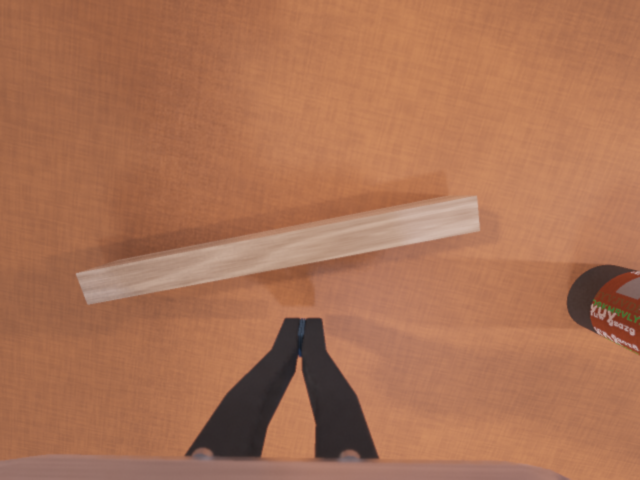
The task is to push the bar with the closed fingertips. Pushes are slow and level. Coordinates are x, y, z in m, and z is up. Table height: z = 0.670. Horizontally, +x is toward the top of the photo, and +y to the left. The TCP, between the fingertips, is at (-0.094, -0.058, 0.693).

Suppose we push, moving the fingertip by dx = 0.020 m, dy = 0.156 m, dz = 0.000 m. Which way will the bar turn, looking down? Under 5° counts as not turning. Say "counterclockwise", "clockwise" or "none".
none

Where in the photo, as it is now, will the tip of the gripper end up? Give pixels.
(32, 294)

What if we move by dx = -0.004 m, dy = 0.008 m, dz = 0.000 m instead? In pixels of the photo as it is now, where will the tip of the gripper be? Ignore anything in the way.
(289, 334)

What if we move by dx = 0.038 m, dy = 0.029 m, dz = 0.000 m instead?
(249, 265)

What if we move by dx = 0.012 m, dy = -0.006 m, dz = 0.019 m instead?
(312, 325)

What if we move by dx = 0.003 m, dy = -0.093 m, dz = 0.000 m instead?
(464, 323)
